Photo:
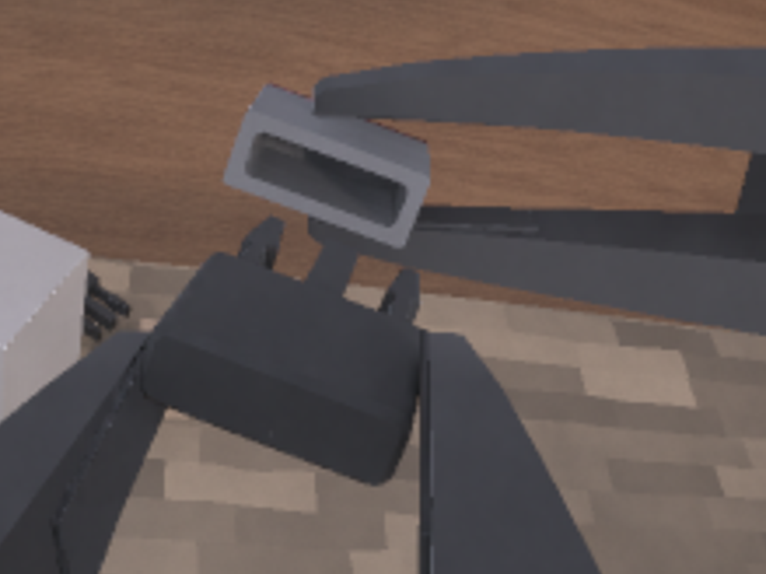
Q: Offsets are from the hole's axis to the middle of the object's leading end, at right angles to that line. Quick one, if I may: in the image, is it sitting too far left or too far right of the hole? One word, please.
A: right

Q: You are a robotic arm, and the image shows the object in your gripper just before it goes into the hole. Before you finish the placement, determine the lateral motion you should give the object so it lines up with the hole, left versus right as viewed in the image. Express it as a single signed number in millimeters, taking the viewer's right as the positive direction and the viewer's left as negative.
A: -4 mm

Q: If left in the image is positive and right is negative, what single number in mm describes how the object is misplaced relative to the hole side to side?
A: -4 mm

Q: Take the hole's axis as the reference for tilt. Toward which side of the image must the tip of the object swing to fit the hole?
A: Left

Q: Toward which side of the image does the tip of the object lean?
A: Right

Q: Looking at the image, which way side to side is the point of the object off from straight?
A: Right

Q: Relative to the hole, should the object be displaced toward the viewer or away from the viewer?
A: Toward the viewer

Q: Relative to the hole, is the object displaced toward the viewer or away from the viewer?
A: Away from the viewer

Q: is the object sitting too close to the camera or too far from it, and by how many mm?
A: too far from the camera, 4 mm

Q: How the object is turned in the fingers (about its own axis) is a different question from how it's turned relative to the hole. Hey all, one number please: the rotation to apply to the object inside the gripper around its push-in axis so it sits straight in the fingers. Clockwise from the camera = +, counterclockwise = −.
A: -20°
